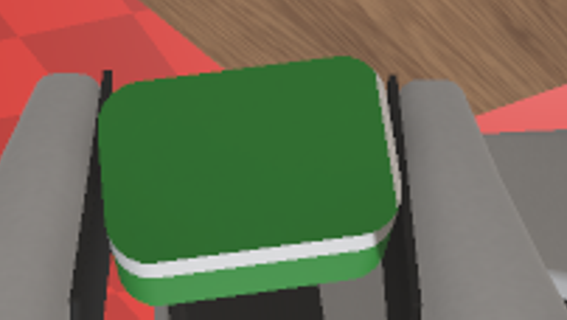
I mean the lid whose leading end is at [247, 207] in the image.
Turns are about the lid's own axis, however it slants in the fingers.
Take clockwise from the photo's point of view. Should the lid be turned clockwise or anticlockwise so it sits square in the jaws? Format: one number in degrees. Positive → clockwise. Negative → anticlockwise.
8
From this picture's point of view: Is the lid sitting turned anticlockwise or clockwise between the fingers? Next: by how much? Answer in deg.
8 degrees anticlockwise
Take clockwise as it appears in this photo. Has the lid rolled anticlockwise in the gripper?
Yes
